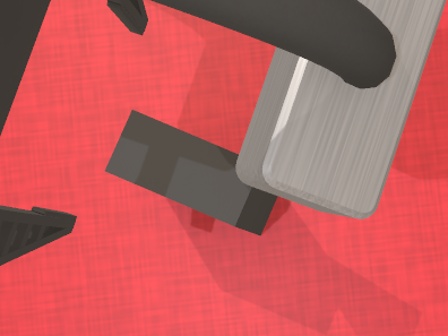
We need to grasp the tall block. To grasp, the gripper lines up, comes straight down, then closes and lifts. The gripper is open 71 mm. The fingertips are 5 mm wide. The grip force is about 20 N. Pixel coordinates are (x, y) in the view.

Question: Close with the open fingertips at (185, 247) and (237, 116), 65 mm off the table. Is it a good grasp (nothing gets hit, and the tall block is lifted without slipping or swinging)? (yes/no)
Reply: yes
